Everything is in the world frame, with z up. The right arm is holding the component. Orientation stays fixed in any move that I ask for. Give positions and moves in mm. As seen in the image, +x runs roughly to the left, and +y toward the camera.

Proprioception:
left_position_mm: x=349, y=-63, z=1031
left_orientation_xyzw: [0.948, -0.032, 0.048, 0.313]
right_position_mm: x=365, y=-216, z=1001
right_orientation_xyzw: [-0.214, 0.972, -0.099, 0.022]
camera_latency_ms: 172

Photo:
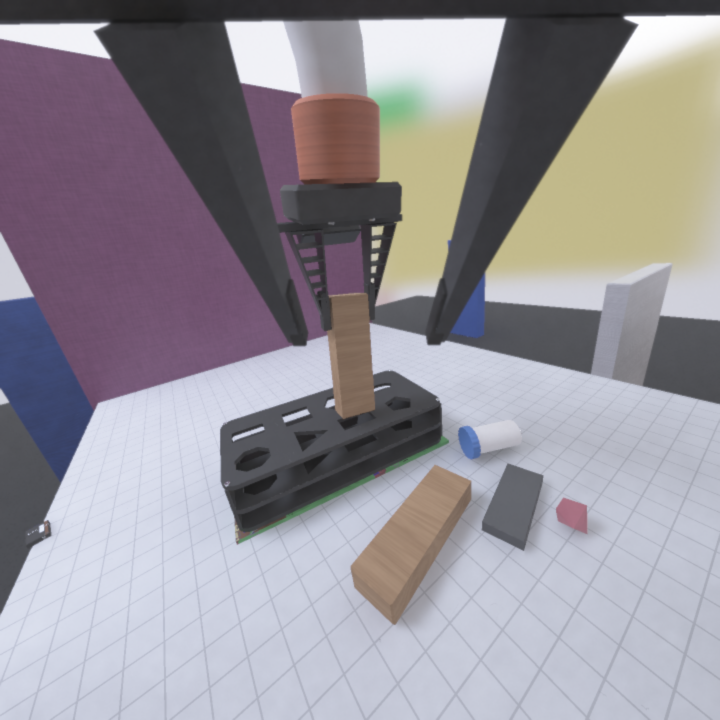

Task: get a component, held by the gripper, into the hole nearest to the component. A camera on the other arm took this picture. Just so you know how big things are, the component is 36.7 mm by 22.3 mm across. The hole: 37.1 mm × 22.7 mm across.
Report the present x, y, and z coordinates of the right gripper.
x=365, y=-216, z=1001
